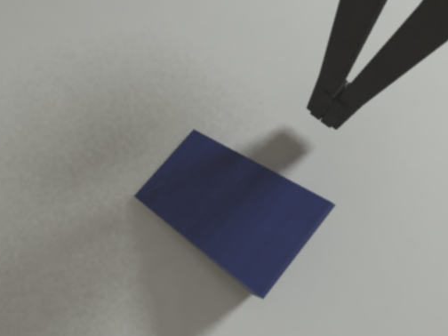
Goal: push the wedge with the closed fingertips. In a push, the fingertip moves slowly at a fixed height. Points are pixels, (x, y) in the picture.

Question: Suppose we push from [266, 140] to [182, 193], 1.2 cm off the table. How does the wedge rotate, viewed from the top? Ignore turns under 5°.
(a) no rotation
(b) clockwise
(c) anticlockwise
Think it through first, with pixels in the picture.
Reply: In the picture, it goes mostly left.
The center of mass is at [240, 218].
The push's line passes above the center of mass.
Pushing left, above the center of mass, turns it counterclockwise.
Answer: c
